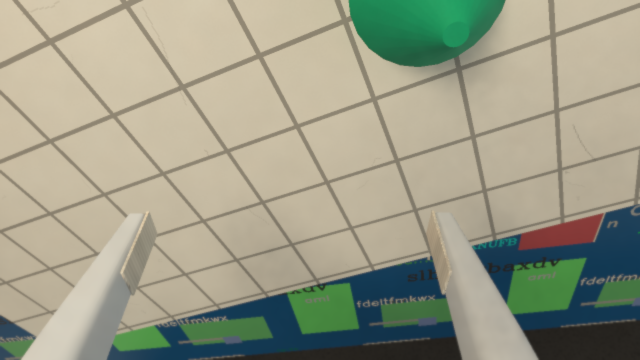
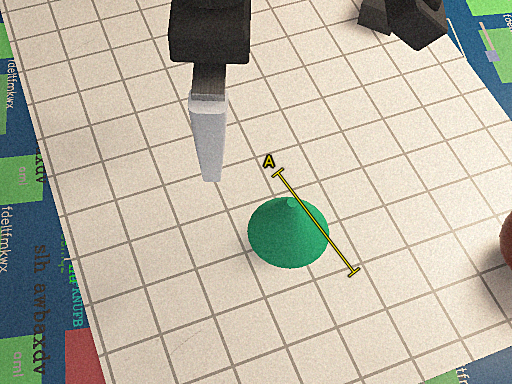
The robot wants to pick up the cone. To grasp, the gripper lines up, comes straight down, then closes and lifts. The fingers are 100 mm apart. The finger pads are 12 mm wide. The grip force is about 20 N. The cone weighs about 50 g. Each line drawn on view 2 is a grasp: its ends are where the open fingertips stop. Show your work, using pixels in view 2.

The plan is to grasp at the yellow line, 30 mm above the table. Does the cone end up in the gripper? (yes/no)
Open fingertips: (277, 172) and (353, 272)
Way in: clear.
The fingers overlap it by 14 mm from their tips.
They meet a corner or a slope.
That's too steep for friction to hold.
Answer: no
